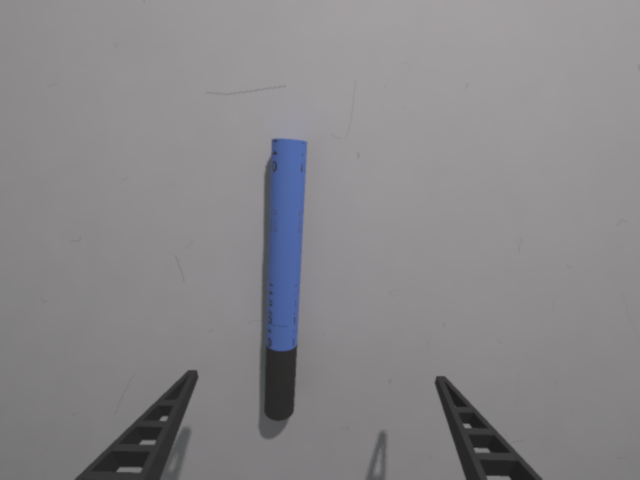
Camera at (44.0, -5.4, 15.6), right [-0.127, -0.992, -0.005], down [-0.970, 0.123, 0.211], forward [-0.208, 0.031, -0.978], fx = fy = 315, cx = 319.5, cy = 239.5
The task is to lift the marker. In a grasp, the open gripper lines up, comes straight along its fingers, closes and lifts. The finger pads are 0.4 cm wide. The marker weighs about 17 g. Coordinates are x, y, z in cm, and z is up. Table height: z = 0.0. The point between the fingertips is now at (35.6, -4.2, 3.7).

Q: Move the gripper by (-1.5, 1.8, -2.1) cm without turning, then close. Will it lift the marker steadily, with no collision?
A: No.
